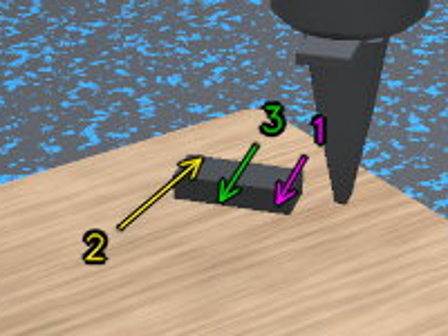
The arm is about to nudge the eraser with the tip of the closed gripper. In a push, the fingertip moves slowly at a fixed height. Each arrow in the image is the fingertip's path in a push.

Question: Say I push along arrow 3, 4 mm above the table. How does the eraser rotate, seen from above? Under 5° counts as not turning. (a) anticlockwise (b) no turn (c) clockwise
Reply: a
